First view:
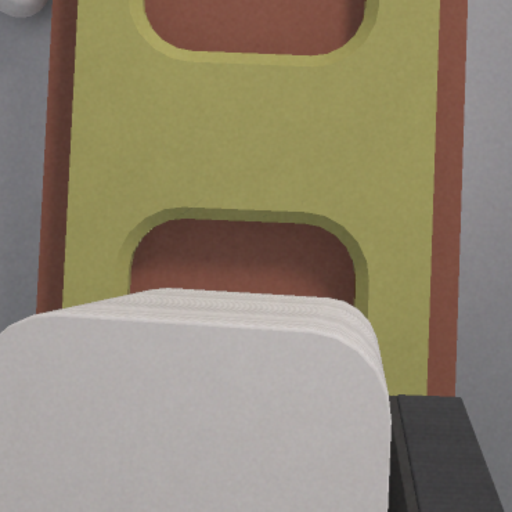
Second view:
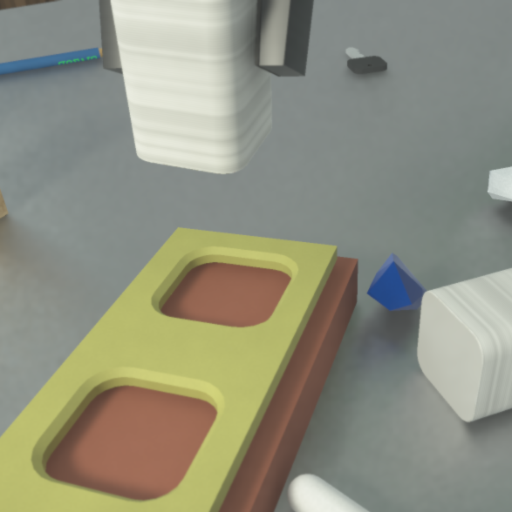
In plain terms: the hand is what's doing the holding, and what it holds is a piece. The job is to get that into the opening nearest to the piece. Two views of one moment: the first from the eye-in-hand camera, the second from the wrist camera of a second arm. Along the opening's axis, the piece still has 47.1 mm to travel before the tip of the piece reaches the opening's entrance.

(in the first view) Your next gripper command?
Swing the piece's back end 4° right and 5° toward the bottom of the picture, pivoting on its tip. Shift the piece 2.7 mm toward the top of the picture. Then guide it straight in.
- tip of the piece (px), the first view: (239, 429)
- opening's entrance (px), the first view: (239, 337)
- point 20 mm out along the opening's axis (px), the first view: (234, 361)
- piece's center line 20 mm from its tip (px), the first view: (217, 463)
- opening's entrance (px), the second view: (226, 283)
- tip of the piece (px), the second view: (205, 139)
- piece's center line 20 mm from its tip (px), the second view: (199, 69)
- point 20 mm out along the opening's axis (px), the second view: (219, 229)
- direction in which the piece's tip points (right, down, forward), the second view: [0.02, 0.71, 0.70]
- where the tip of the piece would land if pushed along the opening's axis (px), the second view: (223, 278)
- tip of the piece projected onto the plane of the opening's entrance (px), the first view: (250, 354)
